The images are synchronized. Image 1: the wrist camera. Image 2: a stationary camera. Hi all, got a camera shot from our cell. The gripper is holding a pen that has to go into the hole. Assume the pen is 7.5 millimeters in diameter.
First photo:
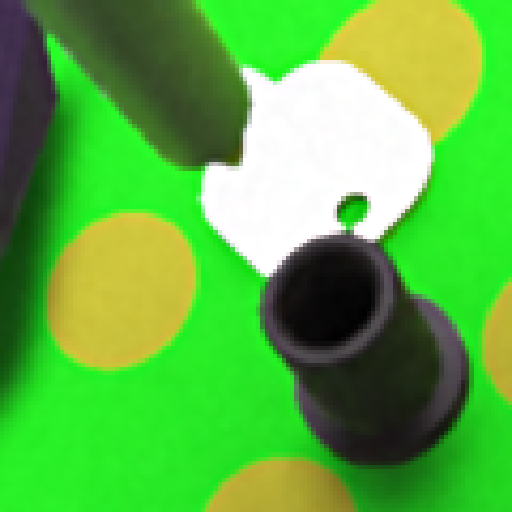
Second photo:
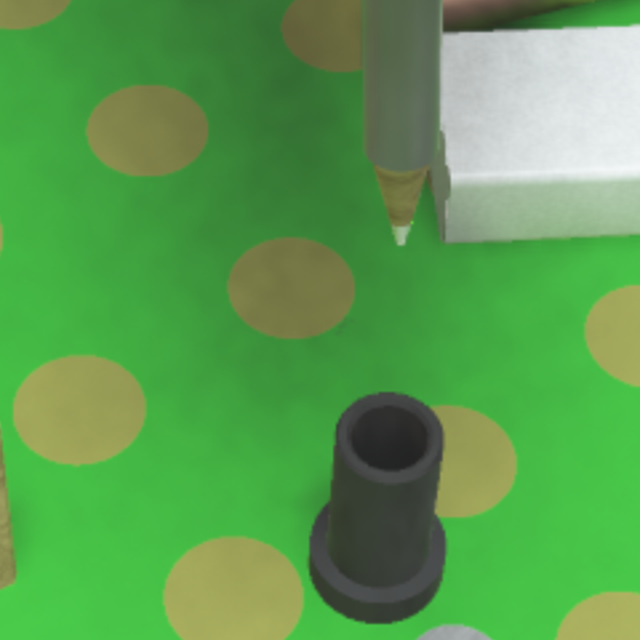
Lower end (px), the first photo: [241, 166]
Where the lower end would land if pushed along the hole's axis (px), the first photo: [336, 308]
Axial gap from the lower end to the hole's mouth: 33.2 mm
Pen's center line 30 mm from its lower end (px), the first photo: [139, 35]

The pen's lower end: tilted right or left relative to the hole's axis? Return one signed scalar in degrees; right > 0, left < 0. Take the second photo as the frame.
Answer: 3.9

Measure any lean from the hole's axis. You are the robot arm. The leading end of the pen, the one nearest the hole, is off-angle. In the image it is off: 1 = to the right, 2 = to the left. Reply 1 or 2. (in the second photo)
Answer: 1
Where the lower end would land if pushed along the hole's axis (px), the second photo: [381, 427]

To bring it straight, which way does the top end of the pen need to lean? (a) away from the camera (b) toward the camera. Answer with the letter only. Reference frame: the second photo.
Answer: b

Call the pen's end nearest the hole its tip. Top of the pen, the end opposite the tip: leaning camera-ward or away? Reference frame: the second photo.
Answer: Away
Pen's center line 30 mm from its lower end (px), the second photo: [402, 13]
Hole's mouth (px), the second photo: [390, 435]
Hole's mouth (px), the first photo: [326, 297]

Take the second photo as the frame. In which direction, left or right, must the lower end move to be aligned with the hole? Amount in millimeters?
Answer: Right, 1.0 mm

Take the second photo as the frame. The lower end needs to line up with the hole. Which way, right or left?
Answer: Right
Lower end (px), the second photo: [400, 242]
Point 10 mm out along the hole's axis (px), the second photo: [395, 383]
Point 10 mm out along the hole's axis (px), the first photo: [301, 259]

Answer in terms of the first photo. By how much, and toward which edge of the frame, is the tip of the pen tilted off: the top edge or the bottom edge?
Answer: 6.8° toward the top edge

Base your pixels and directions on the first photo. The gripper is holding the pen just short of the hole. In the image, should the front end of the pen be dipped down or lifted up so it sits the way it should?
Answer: down
